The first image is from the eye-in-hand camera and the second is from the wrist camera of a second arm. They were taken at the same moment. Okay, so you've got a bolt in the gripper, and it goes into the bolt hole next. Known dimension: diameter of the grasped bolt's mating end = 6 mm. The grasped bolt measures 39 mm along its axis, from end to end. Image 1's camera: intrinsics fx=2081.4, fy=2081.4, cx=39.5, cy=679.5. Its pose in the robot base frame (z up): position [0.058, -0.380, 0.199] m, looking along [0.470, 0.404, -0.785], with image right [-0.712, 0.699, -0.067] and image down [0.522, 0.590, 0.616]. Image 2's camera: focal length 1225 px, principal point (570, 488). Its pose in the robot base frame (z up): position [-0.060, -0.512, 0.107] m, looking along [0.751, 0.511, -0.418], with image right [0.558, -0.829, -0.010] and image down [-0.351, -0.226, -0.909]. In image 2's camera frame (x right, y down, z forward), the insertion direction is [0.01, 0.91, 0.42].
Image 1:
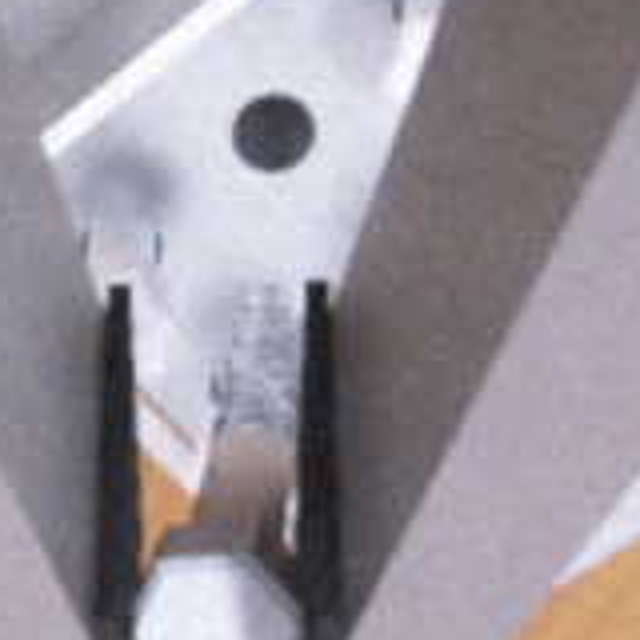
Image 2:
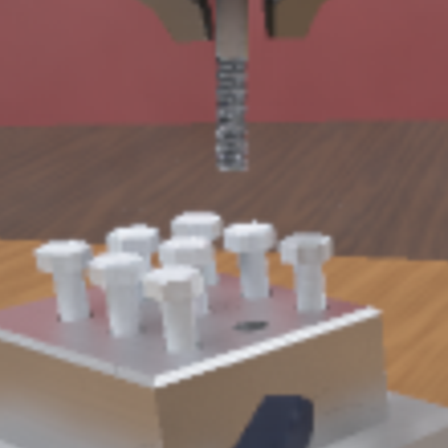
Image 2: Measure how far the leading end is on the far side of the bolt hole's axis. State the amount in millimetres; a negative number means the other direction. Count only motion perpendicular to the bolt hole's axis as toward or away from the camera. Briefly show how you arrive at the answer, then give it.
Image 2: leading end at (231, 168), bolt hole at (250, 326)
Image 1: leading end at (282, 318), bolt hole at (273, 133)
Let g be the gap along the axis, d the offset away from image 2's camera, and s the offset to the right in image 2
s ≈ 0.0 mm
In image 2 it looks 30.2 mm out along the axis: 0.96 g + 0.28 d = 30.2
In image 1 it looks 12.8 mm out along the axis: 0.4 g + 0.92 d - 0.05 s = 12.8
Solving: g = 31.4 mm, d = 0.3 mm
Answer: 0.3

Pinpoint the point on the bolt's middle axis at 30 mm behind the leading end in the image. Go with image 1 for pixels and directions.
(233, 546)

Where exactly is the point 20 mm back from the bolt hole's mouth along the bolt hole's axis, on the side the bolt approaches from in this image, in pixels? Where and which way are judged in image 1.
(279, 242)

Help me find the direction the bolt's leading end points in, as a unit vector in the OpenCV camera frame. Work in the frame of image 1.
[0.19, -0.59, 0.78]

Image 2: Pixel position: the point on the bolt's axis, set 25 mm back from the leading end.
(231, 30)

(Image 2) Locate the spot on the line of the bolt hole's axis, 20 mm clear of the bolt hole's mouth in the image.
(238, 227)

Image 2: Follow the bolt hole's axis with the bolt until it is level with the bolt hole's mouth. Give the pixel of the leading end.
(250, 325)

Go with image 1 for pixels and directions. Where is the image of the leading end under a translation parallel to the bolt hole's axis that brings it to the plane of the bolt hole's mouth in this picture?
(273, 137)
